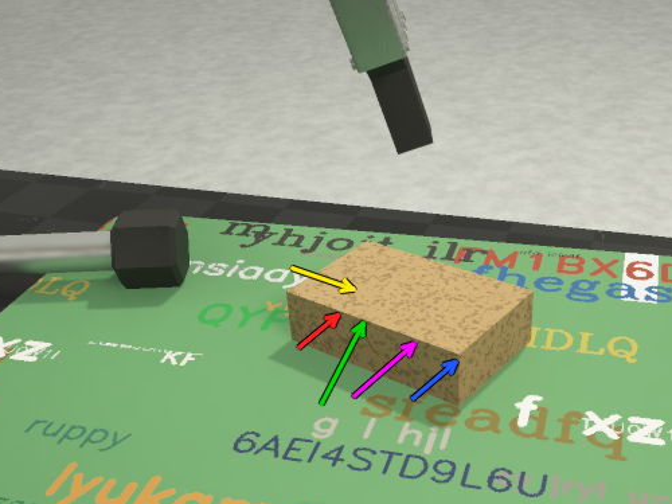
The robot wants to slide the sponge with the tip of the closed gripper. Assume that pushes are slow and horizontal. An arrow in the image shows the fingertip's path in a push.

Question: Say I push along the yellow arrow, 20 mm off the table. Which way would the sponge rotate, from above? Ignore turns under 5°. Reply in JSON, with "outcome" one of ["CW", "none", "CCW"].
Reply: {"outcome": "none"}
